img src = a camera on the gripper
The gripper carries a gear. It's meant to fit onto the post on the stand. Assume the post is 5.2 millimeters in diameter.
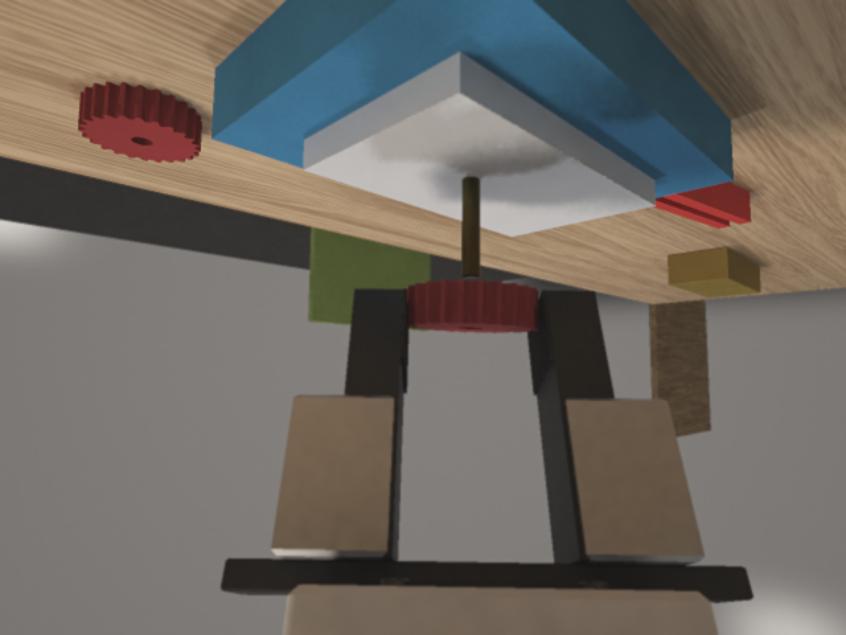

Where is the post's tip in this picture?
[470, 277]
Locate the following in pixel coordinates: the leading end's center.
[472, 290]
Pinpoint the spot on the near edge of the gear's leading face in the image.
[472, 280]
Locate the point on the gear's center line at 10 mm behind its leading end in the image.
[471, 327]
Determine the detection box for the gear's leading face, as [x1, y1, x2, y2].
[414, 280, 531, 298]
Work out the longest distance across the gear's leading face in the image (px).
117 px
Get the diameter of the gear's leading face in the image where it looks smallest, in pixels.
17 px
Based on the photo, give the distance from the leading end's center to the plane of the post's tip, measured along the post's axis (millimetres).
4.1 mm
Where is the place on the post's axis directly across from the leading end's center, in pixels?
[470, 292]
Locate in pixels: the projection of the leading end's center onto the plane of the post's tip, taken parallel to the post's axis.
[472, 275]
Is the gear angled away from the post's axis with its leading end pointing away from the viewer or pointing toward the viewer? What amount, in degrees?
Toward, 0.7°
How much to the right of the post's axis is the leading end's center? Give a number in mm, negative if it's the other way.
0.3
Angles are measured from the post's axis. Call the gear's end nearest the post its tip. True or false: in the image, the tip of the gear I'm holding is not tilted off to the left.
True
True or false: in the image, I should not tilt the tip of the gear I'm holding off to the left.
False
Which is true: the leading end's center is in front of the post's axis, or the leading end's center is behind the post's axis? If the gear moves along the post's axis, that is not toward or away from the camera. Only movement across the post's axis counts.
In front
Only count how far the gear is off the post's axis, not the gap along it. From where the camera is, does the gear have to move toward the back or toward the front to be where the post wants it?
back
